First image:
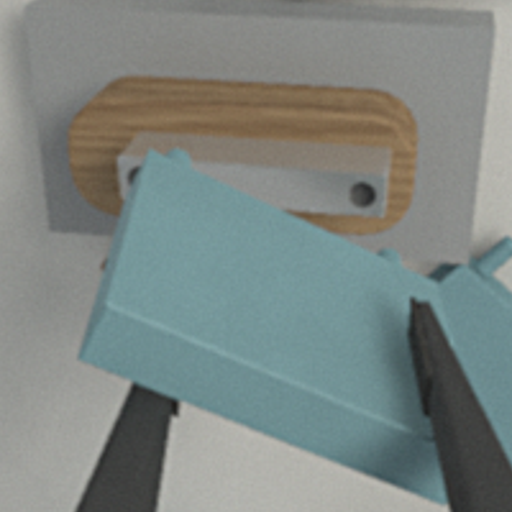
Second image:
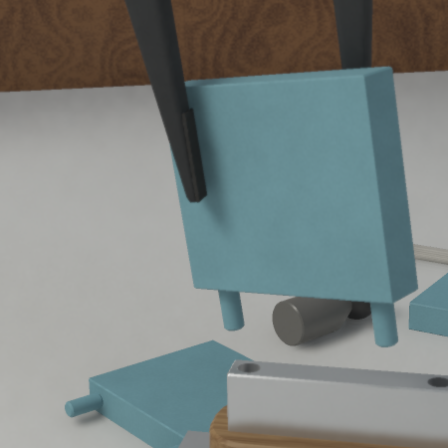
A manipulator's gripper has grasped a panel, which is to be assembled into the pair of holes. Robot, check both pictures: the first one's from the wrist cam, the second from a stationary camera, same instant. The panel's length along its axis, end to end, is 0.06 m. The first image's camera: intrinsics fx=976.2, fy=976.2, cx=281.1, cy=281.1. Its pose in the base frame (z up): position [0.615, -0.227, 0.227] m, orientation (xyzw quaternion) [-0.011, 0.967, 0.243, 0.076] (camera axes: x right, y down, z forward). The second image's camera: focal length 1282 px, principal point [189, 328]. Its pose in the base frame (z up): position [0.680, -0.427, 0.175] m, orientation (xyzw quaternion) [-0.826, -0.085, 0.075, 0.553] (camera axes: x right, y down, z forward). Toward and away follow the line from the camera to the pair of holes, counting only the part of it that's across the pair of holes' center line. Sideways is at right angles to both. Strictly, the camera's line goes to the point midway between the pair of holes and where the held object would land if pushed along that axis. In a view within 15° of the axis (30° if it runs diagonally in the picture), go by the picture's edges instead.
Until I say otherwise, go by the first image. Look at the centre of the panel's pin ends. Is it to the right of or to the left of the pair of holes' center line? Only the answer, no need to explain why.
Right
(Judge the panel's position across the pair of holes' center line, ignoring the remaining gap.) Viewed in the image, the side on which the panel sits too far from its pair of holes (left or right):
Right
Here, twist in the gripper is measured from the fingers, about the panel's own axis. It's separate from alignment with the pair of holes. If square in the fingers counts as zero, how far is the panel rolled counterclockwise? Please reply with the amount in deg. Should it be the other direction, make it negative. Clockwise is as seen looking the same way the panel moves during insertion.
-27.6
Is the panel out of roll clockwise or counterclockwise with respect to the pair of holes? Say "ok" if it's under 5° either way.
Clockwise
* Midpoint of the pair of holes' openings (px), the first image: [249, 187]
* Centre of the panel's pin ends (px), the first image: [285, 210]
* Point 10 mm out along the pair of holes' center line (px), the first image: [240, 207]
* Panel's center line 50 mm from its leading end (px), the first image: [286, 367]
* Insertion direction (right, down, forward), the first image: [0.15, -0.47, 0.87]
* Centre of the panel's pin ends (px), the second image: [307, 336]
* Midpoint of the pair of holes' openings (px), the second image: [342, 375]
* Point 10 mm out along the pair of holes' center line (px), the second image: [343, 335]
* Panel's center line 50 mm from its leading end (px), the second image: [276, 124]
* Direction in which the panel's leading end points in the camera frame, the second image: [0.16, 0.94, 0.29]
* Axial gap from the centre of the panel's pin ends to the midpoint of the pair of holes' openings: 0.0091 m
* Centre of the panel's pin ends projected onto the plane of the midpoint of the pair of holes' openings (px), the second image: [306, 371]
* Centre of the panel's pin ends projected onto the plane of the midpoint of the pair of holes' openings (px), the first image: [292, 191]
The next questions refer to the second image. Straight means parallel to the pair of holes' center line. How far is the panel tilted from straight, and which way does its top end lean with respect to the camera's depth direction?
4.4 degrees, top end away from the camera
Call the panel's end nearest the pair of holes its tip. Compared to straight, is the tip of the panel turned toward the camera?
Yes
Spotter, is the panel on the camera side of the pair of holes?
No
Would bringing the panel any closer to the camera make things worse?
No
